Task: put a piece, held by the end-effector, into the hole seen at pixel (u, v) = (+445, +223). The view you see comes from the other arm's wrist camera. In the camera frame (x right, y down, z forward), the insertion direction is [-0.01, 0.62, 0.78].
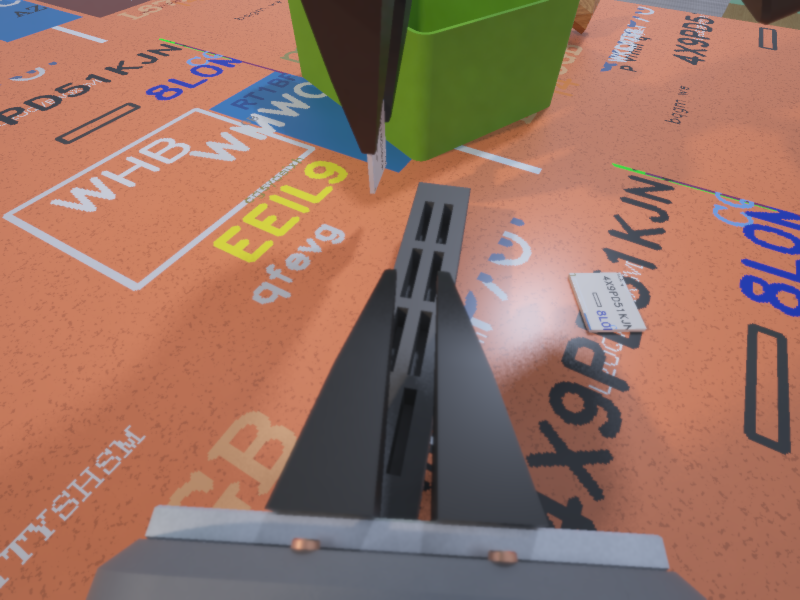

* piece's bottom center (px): (378, 178)
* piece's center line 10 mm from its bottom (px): (377, 159)
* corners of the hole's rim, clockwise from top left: (444, 203), (453, 204), (445, 244), (435, 243)
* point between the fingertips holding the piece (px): (377, 136)
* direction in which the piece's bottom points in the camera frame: [-0.01, 0.62, 0.78]

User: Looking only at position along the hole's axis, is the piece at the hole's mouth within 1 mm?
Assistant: yes
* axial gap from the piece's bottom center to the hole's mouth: 0.1 mm
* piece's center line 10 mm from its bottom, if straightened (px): (377, 159)
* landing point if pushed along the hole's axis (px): (378, 178)

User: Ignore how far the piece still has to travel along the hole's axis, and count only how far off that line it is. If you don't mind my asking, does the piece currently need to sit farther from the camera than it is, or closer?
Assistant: closer

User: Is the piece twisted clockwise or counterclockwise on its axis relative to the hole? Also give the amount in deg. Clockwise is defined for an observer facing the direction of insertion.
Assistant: 0 degrees
